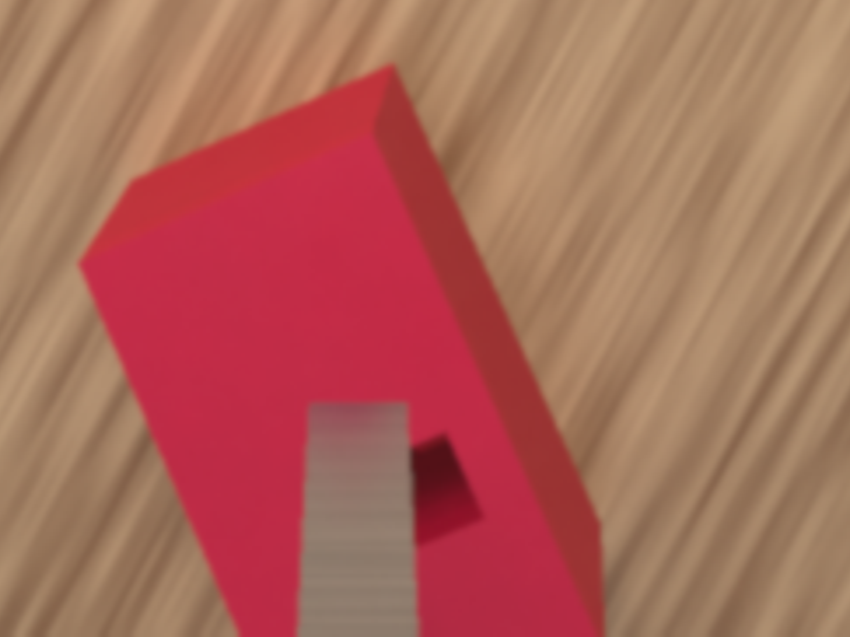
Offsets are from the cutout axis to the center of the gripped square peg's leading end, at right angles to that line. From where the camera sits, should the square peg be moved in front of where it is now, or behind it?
behind

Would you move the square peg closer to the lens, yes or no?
No

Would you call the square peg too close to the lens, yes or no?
Yes

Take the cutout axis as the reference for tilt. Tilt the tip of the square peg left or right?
Right

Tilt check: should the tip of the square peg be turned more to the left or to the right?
right

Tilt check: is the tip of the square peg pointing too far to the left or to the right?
left

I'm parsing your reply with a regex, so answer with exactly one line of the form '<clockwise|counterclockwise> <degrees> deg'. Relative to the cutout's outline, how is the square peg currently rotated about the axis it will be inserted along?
clockwise 25 deg

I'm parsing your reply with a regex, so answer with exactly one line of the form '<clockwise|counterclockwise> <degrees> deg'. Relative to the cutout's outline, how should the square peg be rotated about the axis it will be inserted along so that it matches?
counterclockwise 25 deg

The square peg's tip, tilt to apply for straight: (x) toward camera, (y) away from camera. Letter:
y

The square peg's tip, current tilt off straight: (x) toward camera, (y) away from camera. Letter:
x

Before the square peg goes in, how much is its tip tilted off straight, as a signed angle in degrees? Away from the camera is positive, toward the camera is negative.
-2°

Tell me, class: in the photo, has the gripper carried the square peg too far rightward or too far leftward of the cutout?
It has carried it too far leftward.

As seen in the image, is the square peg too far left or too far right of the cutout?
Too far left

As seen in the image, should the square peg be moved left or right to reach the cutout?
Right
